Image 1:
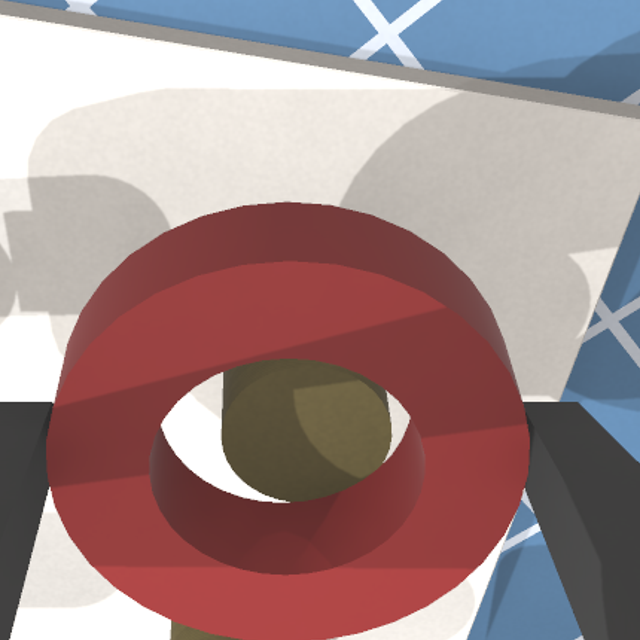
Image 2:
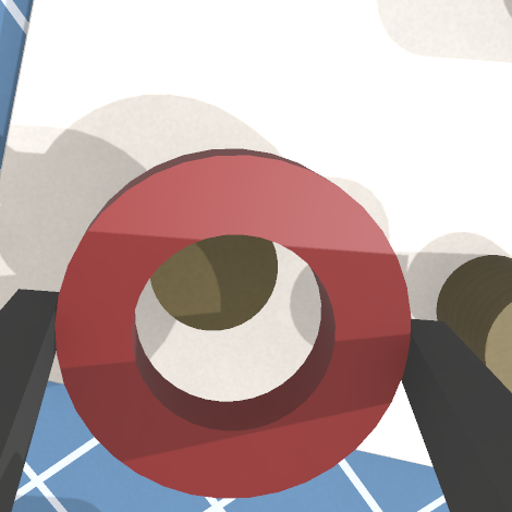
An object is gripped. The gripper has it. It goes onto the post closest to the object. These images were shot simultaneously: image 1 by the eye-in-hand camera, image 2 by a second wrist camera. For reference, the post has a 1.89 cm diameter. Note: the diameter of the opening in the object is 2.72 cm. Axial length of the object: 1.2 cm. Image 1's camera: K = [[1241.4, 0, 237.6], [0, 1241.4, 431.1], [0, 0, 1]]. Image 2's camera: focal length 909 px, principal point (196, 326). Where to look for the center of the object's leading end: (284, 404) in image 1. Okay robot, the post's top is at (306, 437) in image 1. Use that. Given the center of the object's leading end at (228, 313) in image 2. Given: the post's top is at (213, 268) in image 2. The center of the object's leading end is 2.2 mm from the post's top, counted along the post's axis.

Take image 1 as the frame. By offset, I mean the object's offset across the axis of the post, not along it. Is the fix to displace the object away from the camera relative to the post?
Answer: Yes
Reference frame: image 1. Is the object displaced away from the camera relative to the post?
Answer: No
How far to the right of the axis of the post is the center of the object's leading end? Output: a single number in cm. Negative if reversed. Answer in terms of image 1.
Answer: -0.2
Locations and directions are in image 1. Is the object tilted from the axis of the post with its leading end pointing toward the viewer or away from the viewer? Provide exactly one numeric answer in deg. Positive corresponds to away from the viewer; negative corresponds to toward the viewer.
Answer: 0.0
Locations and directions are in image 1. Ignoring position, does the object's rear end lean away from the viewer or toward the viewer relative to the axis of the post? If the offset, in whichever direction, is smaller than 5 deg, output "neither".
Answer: neither
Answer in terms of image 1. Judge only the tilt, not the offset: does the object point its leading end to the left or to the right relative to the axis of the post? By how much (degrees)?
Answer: 0.0 deg
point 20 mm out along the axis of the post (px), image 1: (313, 560)
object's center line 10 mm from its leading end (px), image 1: (286, 462)
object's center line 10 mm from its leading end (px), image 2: (232, 331)
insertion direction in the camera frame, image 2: [-0.03, -0.26, 0.96]
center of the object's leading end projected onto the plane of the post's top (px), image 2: (227, 309)
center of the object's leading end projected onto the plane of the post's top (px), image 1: (284, 392)
